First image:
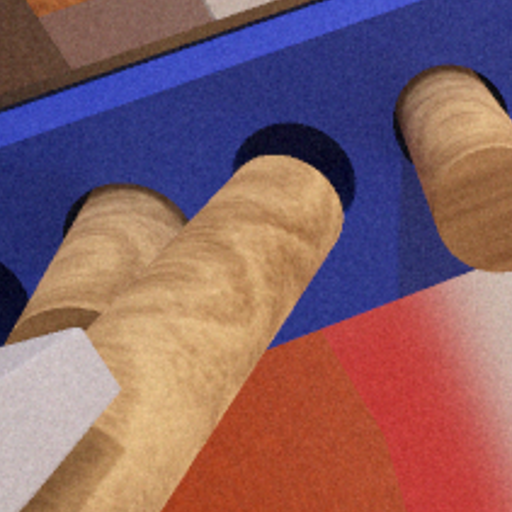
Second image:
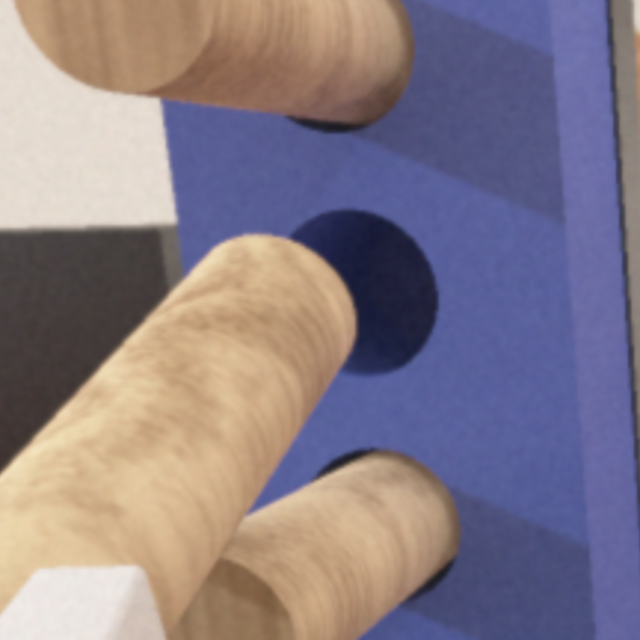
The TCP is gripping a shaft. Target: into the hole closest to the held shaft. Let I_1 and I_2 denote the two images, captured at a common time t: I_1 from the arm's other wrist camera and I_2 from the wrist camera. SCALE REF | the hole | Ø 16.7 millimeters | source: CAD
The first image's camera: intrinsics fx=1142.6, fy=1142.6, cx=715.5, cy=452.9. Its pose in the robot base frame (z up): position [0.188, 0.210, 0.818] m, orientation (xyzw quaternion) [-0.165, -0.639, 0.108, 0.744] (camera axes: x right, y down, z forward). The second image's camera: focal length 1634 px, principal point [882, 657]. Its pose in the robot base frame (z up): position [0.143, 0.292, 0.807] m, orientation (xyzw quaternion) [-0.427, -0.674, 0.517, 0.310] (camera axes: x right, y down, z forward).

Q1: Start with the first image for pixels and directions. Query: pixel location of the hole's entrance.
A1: [294, 182]

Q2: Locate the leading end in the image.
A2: [286, 209]

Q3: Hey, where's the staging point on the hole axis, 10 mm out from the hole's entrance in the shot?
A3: [294, 200]

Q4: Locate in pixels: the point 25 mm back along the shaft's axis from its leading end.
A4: [218, 295]

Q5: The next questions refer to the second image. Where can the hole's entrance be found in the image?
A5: [355, 294]

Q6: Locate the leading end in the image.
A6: [274, 312]

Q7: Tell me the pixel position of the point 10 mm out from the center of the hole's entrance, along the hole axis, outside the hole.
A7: [322, 301]

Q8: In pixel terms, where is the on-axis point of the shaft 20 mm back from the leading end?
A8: [200, 408]

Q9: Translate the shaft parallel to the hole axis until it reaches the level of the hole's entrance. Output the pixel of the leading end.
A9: [340, 299]

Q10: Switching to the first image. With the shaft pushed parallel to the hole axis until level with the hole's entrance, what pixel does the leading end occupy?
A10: [287, 173]

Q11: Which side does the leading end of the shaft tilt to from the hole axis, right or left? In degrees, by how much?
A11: 17 degrees right

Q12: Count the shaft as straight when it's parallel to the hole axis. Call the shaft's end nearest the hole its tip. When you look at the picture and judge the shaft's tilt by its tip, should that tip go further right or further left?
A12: The tip should go further left.

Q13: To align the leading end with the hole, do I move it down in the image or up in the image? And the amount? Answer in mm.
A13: 1.3 mm down

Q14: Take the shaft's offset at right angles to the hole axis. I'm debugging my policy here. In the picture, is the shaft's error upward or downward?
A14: Upward

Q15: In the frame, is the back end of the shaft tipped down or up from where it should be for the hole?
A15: down

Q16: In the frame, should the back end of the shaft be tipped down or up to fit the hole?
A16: up

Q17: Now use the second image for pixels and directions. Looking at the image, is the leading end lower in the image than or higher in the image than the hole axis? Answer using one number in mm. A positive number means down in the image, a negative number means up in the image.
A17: 0.2
